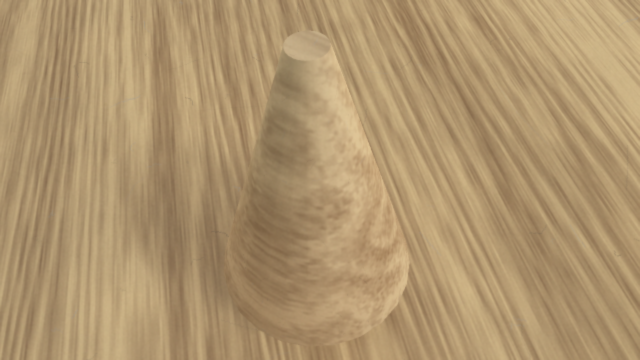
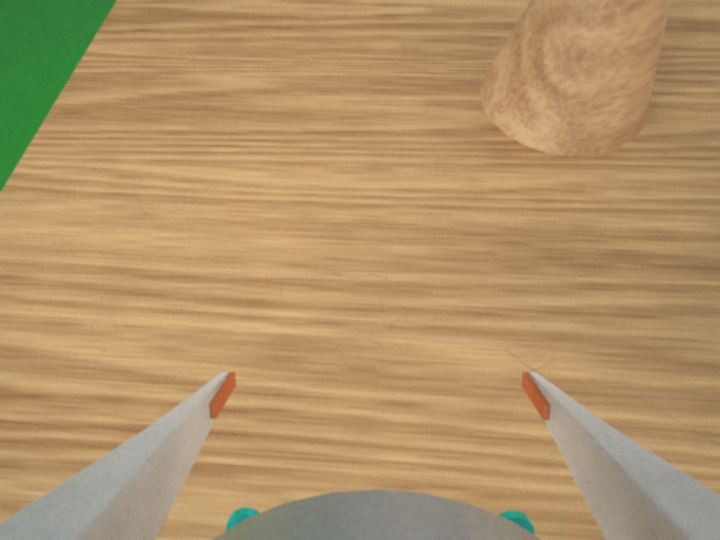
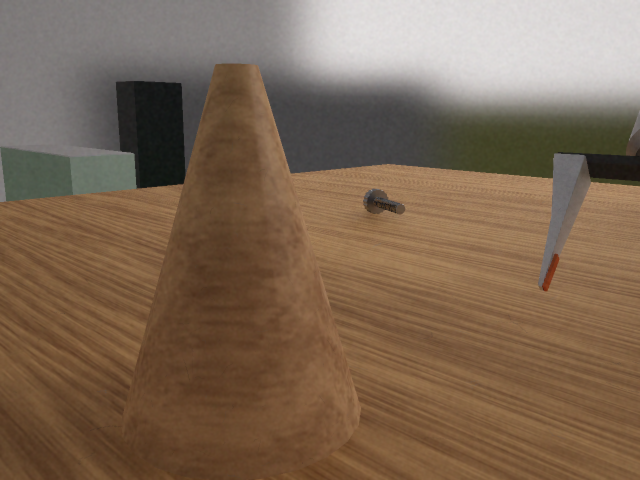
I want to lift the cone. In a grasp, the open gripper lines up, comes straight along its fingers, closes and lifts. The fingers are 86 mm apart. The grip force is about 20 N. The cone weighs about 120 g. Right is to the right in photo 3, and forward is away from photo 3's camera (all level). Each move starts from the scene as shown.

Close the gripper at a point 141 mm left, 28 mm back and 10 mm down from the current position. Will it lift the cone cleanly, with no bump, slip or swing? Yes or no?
No

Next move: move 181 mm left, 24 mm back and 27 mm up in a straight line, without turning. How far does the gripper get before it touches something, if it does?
About 174 mm

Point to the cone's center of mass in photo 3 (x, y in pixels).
(242, 315)

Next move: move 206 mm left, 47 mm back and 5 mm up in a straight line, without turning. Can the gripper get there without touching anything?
No

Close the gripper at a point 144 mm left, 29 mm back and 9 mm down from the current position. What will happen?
A finger catches its edge, and pushes it aside.

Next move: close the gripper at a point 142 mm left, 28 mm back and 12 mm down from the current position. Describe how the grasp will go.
A finger catches its edge, and pushes it aside.

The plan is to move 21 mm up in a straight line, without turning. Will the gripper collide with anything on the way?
No

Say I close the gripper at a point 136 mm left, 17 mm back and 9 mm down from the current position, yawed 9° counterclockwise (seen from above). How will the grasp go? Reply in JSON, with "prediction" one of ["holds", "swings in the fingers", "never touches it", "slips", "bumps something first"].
{"prediction": "never touches it"}

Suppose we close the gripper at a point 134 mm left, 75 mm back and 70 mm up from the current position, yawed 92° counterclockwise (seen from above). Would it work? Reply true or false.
false

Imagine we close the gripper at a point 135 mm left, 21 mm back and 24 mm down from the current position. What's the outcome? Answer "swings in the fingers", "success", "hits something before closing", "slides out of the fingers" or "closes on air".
hits something before closing

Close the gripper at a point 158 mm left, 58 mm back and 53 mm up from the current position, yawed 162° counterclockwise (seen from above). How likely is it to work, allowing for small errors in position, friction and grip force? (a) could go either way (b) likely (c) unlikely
b

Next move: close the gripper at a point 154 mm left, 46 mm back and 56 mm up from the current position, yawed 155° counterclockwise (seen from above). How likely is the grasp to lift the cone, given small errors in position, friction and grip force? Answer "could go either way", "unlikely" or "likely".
could go either way
